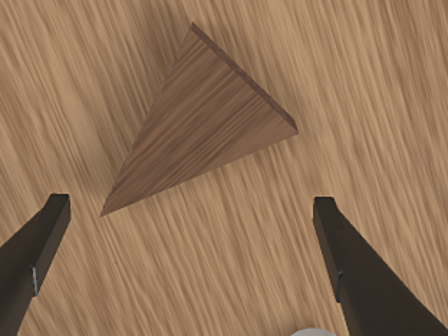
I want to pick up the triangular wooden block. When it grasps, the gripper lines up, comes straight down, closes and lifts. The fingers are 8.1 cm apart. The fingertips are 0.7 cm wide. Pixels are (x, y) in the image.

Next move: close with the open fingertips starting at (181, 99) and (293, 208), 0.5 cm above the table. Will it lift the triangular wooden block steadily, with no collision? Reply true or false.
false
